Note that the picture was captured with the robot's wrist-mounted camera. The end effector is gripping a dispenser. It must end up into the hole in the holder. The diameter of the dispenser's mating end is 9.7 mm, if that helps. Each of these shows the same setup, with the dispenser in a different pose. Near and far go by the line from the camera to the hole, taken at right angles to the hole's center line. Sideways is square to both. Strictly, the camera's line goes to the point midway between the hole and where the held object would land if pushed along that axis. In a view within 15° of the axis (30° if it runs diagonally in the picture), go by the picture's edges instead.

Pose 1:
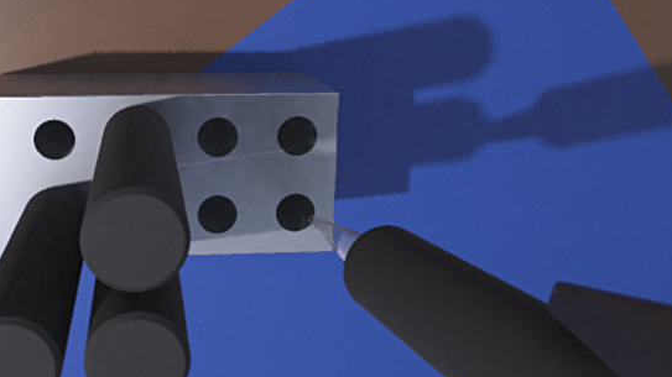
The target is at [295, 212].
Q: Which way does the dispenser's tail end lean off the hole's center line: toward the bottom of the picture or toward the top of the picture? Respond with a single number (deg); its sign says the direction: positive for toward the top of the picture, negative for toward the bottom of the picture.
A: 5
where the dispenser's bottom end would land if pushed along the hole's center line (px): [303, 207]
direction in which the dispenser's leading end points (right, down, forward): [-0.19, -0.10, 0.98]

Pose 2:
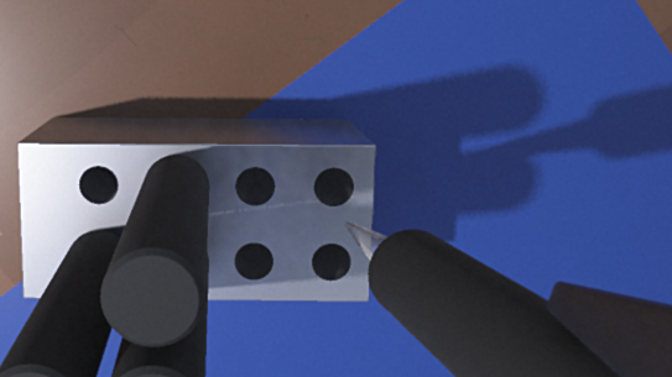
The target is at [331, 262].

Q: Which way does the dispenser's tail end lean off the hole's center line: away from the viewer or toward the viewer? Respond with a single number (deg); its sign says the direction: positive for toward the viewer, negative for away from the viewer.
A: 1
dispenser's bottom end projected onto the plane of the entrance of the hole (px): [342, 215]
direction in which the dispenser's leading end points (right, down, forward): [-0.09, -0.08, 0.99]
